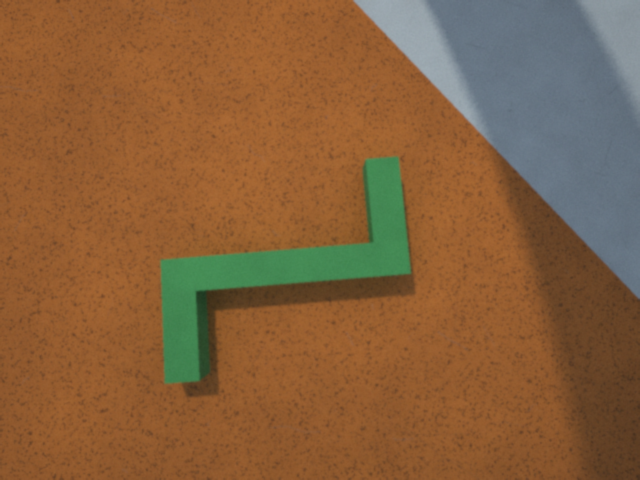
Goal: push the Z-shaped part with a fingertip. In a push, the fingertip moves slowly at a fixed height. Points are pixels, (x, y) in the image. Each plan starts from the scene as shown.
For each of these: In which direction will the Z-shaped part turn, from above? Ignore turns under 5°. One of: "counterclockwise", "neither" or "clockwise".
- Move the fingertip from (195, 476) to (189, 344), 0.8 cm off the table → clockwise
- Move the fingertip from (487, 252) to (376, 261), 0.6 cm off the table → neither
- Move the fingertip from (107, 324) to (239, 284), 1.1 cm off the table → neither
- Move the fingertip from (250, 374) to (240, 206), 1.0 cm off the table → clockwise
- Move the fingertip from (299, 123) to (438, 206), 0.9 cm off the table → clockwise
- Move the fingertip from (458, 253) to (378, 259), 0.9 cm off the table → neither
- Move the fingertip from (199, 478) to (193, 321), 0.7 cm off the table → clockwise
